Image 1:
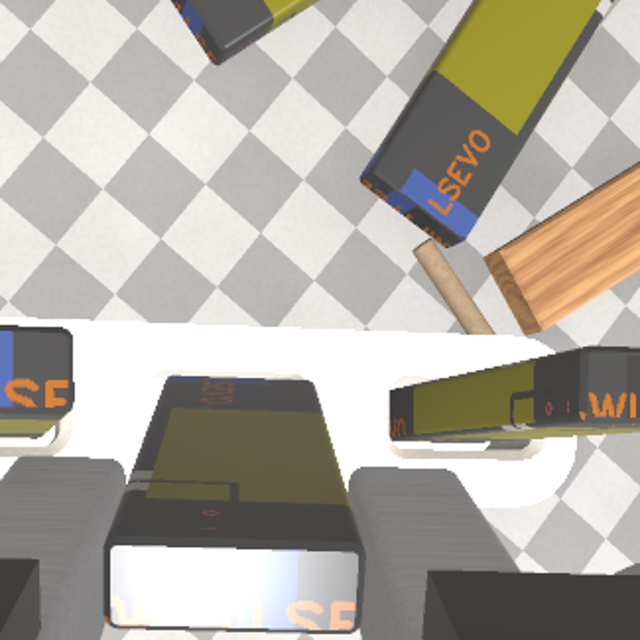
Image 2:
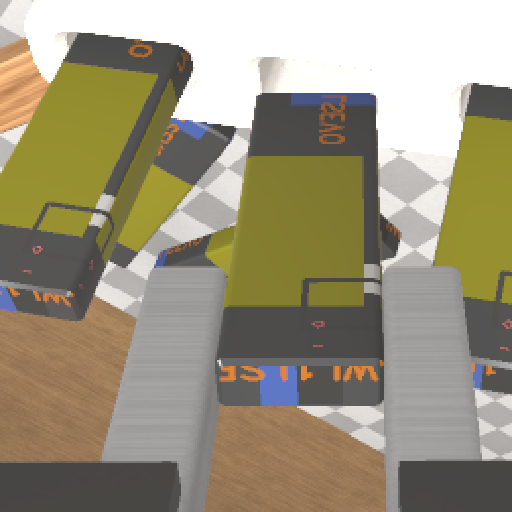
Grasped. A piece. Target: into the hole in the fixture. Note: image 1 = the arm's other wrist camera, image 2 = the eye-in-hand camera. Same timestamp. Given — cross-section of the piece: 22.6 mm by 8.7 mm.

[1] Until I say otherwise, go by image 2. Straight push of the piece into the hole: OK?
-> Not yet. Swing the piece's rear end 7° to the left and 19° further from the camera, pivoting on its tip. Then push it straight in.
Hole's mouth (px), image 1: (233, 409)
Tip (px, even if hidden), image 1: (239, 405)
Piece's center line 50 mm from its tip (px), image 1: (236, 503)
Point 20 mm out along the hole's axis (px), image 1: (263, 400)
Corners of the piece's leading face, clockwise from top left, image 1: (169, 378), (310, 383), (308, 431), (169, 426)
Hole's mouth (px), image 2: (322, 92)
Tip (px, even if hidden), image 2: (316, 111)
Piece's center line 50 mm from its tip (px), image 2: (306, 273)
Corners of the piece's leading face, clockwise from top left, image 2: (259, 94), (373, 94), (372, 128), (261, 128)
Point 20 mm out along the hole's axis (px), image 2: (297, 169)
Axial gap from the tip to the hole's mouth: 5 mm
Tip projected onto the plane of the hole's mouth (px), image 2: (322, 93)
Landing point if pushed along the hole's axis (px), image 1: (233, 407)
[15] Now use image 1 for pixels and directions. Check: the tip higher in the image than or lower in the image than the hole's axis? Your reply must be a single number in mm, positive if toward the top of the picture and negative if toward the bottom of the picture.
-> 0
